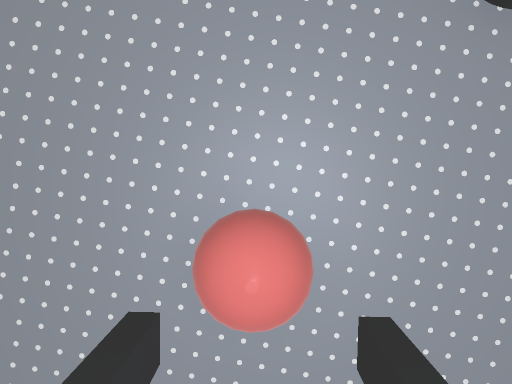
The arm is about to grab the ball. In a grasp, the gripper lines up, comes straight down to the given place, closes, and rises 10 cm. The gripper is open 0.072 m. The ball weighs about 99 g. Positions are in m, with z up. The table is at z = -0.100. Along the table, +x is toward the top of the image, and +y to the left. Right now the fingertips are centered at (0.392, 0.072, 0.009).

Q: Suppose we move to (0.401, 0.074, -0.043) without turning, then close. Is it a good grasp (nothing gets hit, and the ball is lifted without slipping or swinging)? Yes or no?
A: No

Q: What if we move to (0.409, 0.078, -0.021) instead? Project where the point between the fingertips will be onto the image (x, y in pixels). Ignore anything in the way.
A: (246, 271)

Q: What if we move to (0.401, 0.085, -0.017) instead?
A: (229, 292)

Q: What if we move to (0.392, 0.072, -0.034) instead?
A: (259, 298)

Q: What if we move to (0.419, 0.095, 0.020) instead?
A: (189, 274)

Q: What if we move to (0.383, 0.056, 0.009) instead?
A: (301, 364)
